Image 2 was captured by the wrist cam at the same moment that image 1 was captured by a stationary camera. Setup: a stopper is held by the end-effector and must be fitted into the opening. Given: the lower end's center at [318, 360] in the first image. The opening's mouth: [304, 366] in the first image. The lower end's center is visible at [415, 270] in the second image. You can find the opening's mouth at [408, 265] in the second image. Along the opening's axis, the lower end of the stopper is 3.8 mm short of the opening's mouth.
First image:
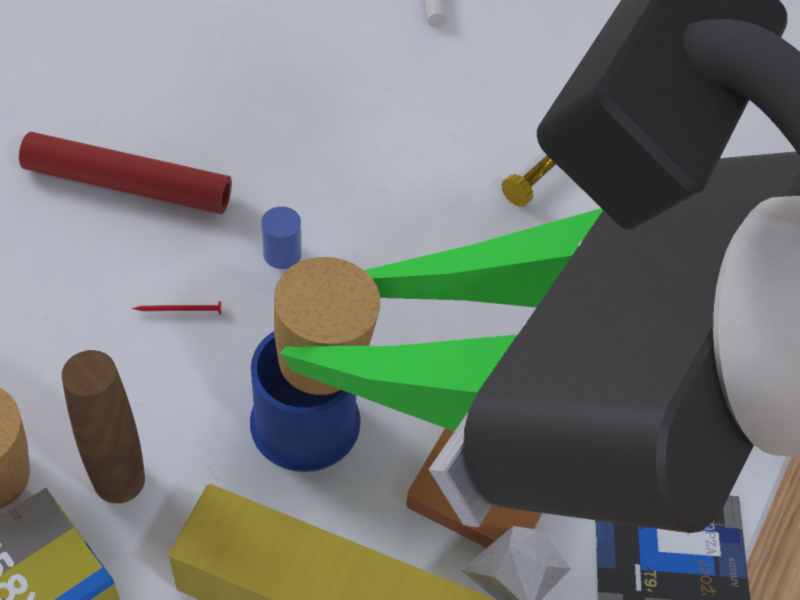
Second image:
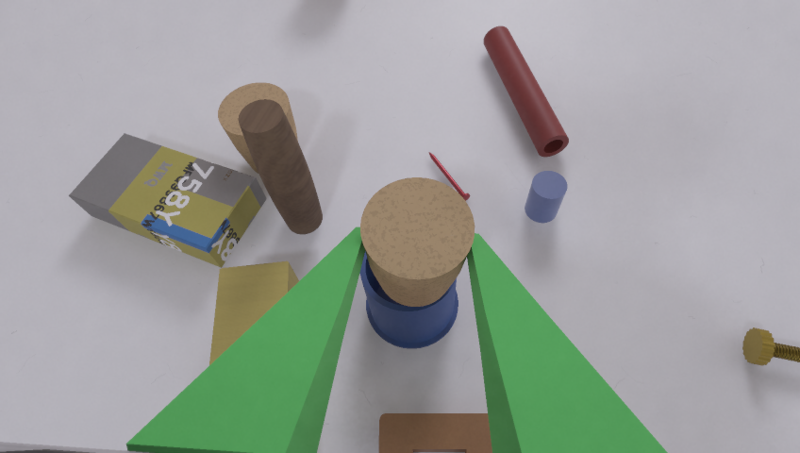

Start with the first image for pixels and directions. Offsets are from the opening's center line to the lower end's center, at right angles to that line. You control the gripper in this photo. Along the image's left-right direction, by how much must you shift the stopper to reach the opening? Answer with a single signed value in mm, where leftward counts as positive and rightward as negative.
+5.1 mm

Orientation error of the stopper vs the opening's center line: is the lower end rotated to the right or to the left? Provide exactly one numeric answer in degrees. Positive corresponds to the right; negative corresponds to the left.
-4.5

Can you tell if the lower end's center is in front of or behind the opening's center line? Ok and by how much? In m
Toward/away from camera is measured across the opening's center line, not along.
0.0000 m
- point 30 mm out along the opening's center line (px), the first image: [303, 318]
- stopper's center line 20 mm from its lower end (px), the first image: [323, 328]
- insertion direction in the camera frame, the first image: [-0.05, 0.58, 0.82]
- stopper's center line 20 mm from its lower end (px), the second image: [416, 248]
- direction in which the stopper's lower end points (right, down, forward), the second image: [0.01, 0.45, 0.89]
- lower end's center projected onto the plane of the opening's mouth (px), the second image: [415, 275]
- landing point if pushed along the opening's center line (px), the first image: [318, 366]

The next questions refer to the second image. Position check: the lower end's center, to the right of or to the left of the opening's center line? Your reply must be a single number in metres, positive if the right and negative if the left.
0.0023

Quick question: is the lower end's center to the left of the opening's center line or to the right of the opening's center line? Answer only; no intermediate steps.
right
